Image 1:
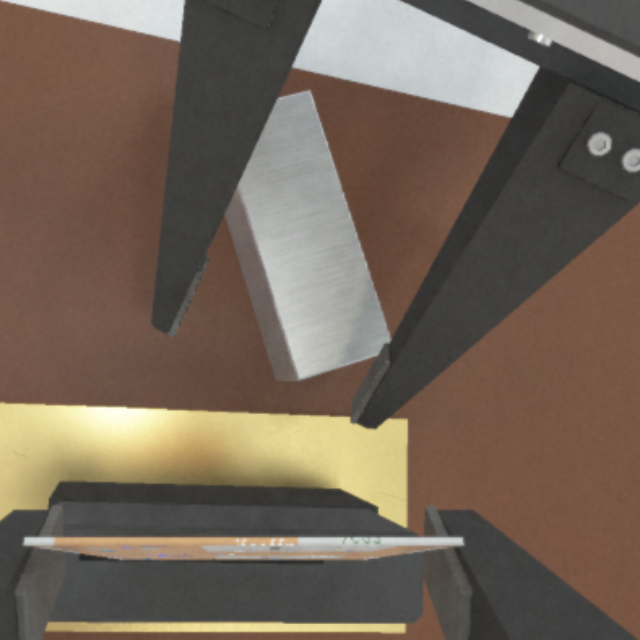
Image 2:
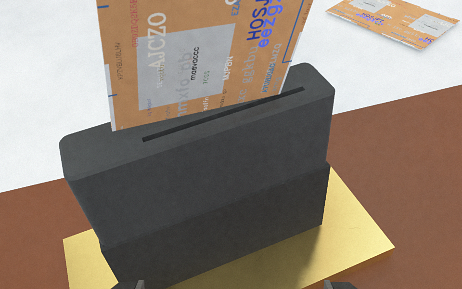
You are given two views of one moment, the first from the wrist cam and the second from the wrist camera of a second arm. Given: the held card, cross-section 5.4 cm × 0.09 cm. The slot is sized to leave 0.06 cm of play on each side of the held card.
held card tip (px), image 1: (243,557)
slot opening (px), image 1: (204,557)
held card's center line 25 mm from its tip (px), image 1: (243,554)
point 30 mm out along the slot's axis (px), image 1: (219,590)
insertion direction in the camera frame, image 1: [-0.15, 0.16, 0.98]
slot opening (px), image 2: (226,112)
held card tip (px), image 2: (202,110)
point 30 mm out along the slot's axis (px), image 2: (217,27)
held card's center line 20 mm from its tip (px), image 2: (209,61)
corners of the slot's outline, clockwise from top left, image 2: (142,137), (301,86), (305,90), (143,142)
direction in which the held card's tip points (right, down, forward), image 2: [-0.16, 0.58, 0.80]
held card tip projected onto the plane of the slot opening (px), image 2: (204,123)
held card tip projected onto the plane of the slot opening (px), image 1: (240,552)

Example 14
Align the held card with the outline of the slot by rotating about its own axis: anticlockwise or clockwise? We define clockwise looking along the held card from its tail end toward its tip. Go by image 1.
clockwise

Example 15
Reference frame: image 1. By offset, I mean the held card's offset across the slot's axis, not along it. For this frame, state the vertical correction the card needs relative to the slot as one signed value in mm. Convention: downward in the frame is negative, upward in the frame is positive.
-0.9 mm

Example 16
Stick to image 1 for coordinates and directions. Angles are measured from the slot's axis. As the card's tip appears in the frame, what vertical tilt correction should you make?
Tip tilted up

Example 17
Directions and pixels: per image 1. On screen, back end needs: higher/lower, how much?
Lower, 13°

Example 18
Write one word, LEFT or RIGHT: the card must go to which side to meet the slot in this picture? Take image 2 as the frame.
RIGHT
